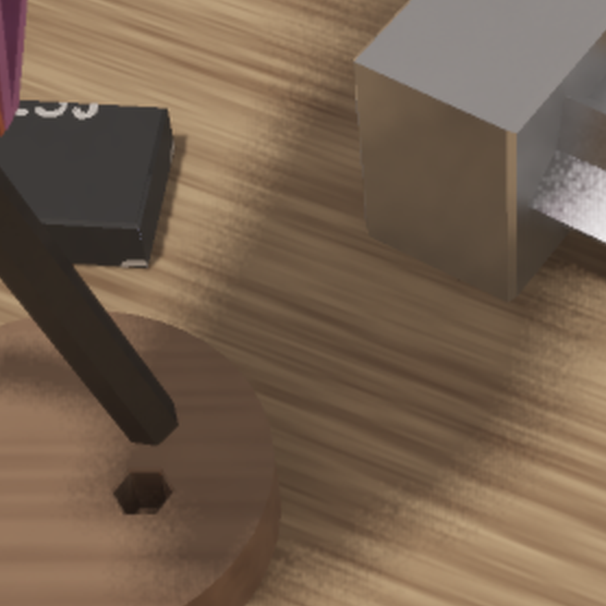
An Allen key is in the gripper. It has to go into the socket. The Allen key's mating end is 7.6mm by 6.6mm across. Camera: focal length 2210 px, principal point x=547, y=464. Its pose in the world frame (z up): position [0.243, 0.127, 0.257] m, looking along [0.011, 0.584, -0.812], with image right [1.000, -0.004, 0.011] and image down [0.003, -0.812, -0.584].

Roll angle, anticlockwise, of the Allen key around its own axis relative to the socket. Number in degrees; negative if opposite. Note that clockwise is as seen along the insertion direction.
-16

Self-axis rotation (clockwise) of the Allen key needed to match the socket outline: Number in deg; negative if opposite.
-16

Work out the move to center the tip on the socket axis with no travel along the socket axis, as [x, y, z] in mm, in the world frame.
[-3.6, 0.1, 0.0]

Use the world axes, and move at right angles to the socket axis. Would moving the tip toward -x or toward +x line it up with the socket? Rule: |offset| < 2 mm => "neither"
-x

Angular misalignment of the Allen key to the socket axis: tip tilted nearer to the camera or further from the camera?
Further

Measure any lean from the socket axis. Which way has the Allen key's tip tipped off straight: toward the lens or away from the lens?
Away from the lens, by 4°.

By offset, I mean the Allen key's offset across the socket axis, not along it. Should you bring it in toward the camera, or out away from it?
Out away from it

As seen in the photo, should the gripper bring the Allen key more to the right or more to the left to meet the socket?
It should bring it more to the left.

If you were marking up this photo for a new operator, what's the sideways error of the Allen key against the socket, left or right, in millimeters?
Right, 3 mm

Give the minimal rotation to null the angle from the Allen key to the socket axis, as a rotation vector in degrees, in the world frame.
[-8, 13, 0]

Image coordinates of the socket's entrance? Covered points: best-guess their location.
x=142, y=491

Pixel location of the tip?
x=153, y=423

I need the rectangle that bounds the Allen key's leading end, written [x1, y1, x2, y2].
[131, 403, 175, 444]

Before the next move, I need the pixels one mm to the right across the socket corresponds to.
7.5

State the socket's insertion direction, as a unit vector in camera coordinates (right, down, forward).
[-0.01, 0.58, 0.81]

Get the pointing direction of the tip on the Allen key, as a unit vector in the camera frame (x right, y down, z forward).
[0.21, 0.46, 0.87]

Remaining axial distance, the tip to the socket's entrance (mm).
15 mm

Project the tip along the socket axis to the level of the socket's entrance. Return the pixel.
x=168, y=491

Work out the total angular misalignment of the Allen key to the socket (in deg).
15°
